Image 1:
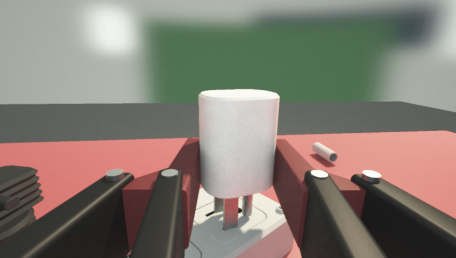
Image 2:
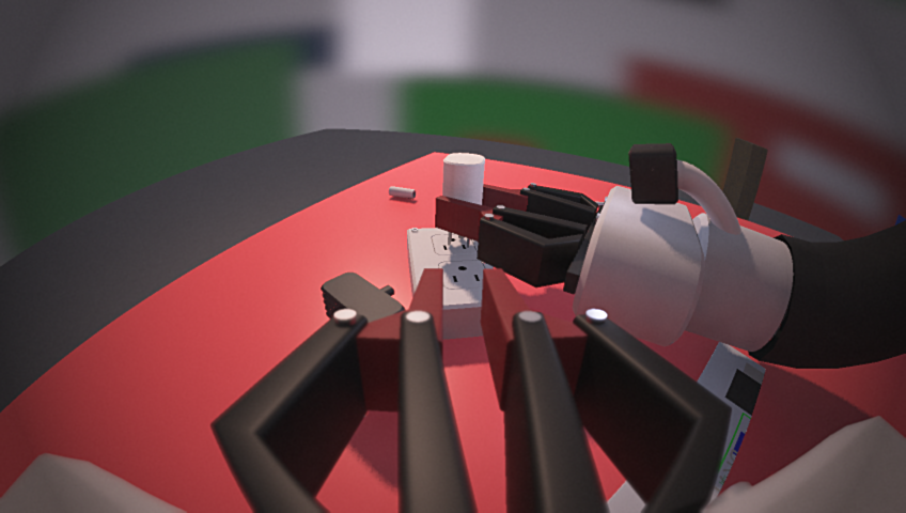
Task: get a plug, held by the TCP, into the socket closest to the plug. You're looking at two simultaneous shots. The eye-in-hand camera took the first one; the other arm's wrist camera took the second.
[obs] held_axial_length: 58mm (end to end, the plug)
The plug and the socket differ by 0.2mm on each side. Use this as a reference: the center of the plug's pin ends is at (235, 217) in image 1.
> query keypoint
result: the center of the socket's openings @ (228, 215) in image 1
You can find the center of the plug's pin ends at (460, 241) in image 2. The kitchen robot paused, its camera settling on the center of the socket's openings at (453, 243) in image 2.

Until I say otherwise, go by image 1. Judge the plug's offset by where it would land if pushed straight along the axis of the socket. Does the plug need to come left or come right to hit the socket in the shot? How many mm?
Left, 3 mm
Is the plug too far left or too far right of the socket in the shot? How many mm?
Right, 3 mm
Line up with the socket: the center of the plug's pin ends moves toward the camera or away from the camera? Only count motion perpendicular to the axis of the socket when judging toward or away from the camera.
away
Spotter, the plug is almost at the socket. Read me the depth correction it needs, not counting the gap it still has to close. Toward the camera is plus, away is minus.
-3 mm
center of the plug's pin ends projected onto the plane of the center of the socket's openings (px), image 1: (235, 219)
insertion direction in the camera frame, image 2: [-0.04, 0.87, 0.49]
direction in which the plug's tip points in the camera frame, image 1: [-0.02, 0.96, 0.28]
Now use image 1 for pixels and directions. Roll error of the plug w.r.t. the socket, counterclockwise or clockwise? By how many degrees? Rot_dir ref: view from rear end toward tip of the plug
clockwise, 20 degrees
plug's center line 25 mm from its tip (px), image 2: (462, 207)
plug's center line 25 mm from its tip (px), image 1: (236, 167)
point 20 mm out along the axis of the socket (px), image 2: (454, 216)
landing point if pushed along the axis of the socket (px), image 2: (460, 243)
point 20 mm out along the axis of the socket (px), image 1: (228, 177)
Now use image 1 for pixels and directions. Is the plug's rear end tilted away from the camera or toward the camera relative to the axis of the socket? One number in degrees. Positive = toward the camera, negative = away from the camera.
0
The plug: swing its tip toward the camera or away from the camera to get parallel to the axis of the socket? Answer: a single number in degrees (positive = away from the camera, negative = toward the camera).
0
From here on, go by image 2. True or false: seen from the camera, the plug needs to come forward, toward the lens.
True
